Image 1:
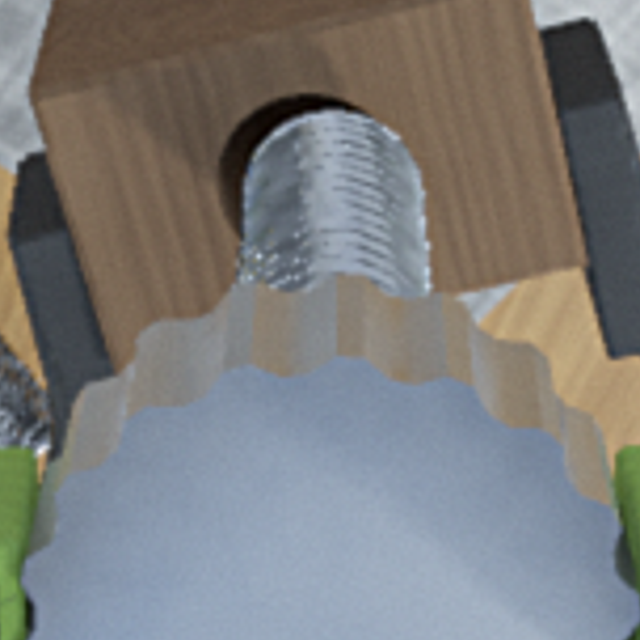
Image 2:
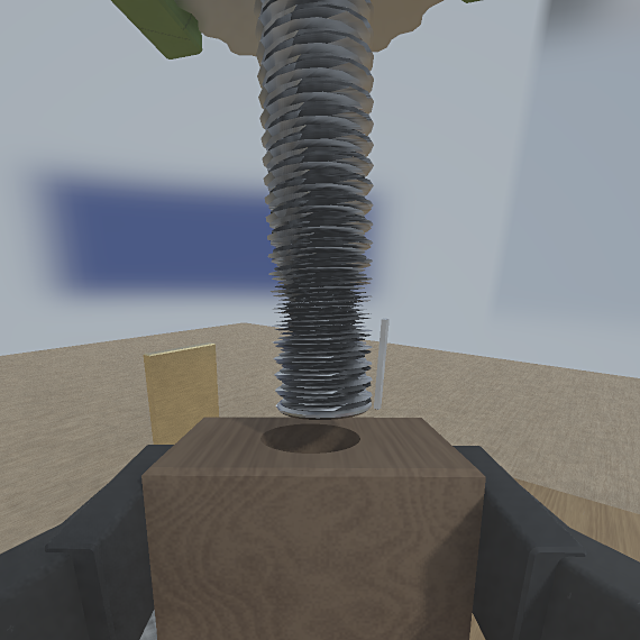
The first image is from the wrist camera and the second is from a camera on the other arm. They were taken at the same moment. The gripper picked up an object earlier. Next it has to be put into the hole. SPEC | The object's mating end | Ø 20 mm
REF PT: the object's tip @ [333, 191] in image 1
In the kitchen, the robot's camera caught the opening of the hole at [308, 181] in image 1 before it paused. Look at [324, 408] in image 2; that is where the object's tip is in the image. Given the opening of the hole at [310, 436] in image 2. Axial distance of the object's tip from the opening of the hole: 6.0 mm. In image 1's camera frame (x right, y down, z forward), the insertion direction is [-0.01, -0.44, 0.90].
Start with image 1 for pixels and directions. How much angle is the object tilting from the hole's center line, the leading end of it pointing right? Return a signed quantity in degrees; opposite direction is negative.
2
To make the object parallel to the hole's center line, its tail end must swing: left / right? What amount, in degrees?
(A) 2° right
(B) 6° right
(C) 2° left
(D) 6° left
A
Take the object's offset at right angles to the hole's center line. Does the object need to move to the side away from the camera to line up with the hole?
Yes
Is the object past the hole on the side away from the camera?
No
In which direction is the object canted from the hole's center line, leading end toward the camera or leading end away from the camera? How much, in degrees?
Toward, 1°
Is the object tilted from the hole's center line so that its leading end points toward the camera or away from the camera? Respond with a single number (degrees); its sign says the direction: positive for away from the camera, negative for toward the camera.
-1
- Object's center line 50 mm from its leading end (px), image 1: [331, 409]
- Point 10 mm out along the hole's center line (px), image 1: [309, 215]
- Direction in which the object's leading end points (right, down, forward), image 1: [0.02, -0.46, 0.89]
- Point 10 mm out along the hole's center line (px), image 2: [310, 389]
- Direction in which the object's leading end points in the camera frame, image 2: [0.04, 0.97, 0.23]
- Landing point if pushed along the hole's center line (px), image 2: [323, 436]
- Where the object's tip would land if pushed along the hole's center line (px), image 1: [331, 171]
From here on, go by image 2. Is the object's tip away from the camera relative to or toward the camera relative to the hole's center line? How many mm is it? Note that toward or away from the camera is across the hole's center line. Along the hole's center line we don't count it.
Away, 0.5 mm
